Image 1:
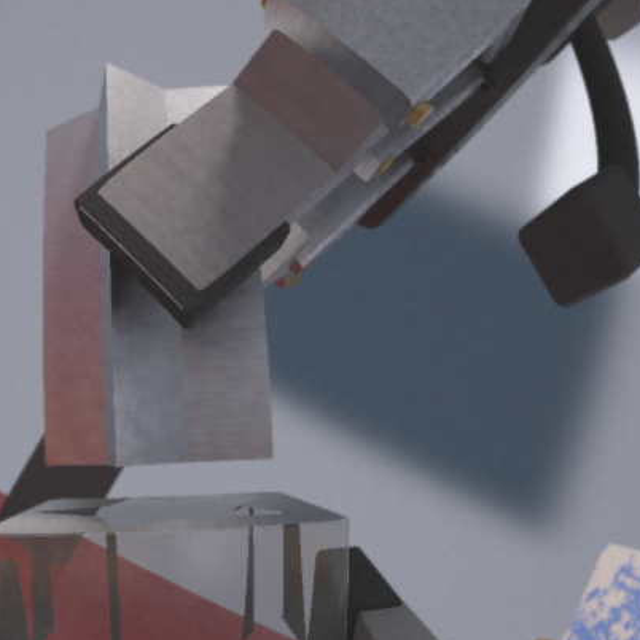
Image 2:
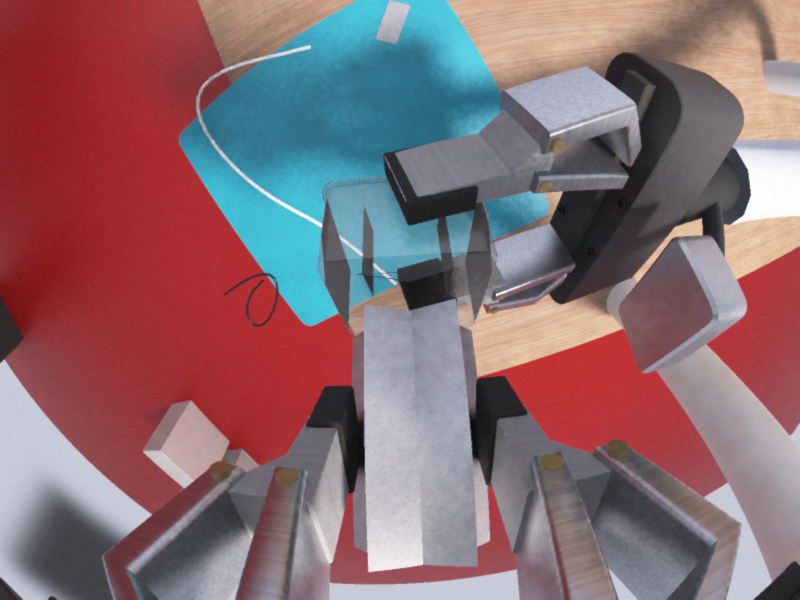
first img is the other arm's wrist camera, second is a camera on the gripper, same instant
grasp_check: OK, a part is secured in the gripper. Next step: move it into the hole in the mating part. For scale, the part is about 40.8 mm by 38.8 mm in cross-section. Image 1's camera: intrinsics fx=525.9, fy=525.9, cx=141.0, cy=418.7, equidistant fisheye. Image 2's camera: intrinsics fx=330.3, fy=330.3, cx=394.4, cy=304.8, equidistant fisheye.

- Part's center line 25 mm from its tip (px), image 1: (157, 324)
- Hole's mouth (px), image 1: (164, 509)
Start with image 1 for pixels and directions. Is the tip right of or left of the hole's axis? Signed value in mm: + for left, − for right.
0
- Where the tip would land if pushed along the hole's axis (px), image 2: (410, 302)
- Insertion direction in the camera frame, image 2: [-0.03, -0.89, 0.46]
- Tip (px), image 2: (411, 326)
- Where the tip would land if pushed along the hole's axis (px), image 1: (164, 509)
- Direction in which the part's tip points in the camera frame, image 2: [-0.03, -0.89, 0.46]
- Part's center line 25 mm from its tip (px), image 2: (415, 404)
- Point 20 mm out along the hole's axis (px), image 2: (413, 360)
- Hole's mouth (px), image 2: (410, 302)
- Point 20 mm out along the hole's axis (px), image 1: (160, 398)
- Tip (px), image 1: (163, 461)
